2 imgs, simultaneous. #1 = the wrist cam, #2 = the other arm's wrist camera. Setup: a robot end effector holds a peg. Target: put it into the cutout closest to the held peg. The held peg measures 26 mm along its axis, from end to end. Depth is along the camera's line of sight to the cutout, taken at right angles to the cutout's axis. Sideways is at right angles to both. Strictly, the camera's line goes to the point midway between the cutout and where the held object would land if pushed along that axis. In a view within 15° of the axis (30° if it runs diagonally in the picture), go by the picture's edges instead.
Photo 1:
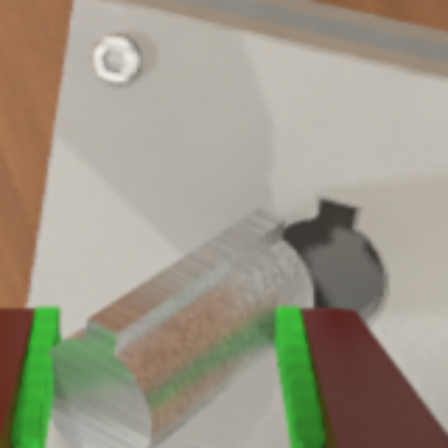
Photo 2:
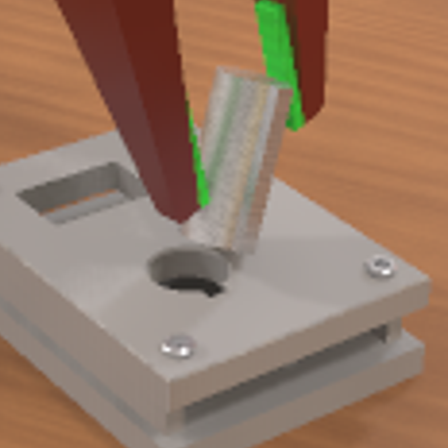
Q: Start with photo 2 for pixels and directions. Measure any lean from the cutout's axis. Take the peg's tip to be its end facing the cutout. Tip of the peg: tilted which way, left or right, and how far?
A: 12° to the left

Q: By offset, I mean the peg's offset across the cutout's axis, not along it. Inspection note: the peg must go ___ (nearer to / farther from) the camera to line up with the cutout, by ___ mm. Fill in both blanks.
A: Nearer to, 3.6 mm

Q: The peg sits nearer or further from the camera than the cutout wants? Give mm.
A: Further, 3.6 mm.

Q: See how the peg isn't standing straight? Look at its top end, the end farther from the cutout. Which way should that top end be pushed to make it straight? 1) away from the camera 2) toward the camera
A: 2

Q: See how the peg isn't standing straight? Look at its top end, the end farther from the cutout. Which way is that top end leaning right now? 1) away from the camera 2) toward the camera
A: 1

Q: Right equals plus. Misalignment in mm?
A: 3.9 mm

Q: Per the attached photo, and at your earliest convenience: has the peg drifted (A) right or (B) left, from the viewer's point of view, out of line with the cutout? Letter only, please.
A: A

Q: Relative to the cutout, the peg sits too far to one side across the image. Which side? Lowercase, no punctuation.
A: right
